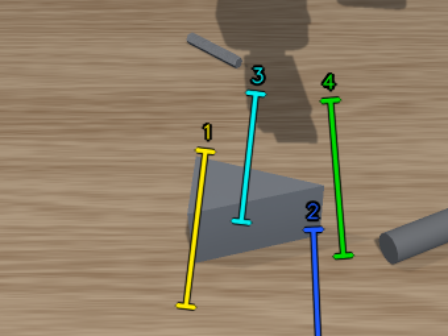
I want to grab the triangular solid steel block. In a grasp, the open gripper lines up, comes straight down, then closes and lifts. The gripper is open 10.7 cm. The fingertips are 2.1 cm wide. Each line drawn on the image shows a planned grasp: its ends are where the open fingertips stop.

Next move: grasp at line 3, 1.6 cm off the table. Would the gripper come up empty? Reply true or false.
true
